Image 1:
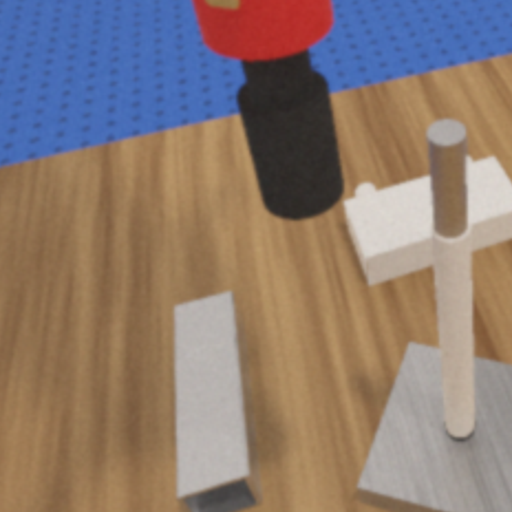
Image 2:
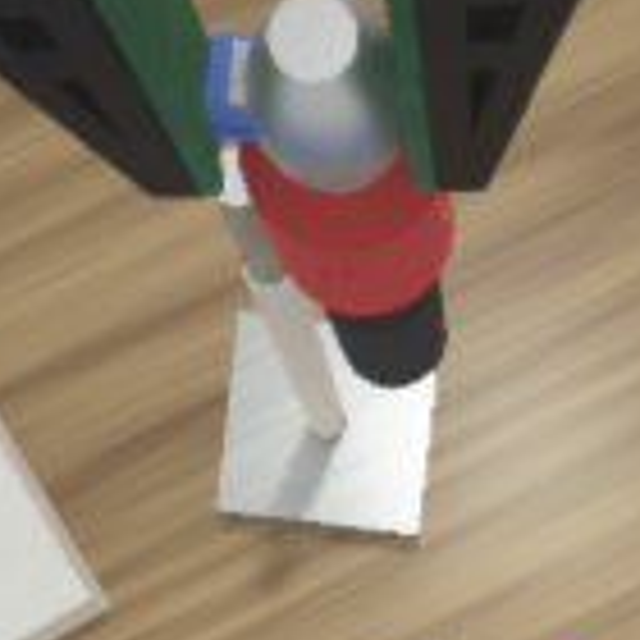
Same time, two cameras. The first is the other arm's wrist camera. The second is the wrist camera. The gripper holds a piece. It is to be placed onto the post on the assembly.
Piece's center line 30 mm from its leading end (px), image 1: (274, 49)
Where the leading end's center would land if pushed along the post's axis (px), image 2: (394, 342)
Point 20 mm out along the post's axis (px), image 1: (442, 49)
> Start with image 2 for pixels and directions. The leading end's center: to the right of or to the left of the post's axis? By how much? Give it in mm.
Right, 14.9 mm
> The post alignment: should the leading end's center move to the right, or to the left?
Left
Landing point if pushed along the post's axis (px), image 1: (305, 199)
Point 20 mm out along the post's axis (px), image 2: (205, 93)
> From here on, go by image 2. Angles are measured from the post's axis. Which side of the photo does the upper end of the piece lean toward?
The left.
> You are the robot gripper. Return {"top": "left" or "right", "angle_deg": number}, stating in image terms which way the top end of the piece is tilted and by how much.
{"top": "left", "angle_deg": 3}
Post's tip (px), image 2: (236, 176)
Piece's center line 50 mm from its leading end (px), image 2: (342, 145)
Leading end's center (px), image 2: (393, 336)
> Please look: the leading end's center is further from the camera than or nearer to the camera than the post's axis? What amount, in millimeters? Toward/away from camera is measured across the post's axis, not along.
Nearer, 27.0 mm
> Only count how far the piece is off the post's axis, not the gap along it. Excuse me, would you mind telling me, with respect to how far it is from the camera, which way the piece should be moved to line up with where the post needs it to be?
Farther from the camera
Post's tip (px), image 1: (446, 132)
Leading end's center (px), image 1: (303, 192)
